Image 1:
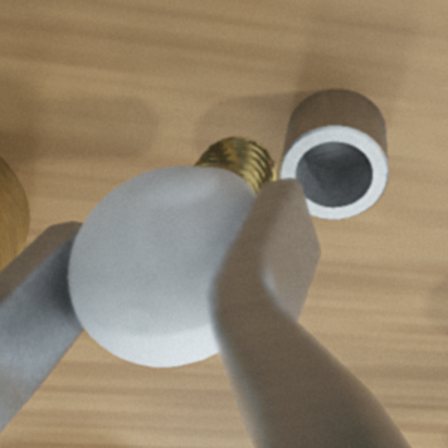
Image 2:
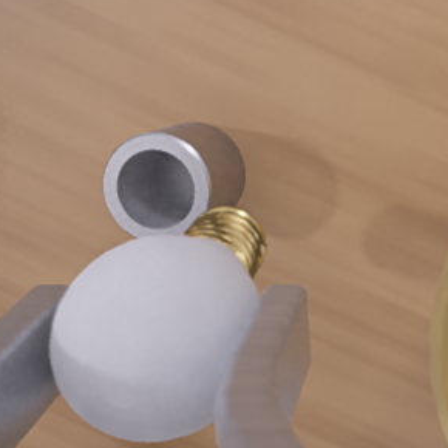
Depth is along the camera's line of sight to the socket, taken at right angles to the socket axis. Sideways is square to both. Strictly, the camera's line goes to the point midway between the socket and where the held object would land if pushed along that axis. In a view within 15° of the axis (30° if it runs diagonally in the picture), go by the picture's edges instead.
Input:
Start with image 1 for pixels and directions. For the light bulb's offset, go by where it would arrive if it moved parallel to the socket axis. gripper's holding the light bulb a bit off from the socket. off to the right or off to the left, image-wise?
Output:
to the left

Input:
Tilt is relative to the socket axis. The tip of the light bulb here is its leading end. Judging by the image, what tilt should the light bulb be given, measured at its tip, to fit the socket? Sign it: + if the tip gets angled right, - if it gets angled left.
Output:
-8.4°

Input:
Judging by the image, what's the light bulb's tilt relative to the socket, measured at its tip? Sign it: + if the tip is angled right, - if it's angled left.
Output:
8.4°

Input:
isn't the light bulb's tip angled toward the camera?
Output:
no

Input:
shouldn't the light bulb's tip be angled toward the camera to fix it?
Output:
yes

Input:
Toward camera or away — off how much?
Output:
1 mm toward the camera.

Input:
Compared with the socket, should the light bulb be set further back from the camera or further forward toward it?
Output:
Further back
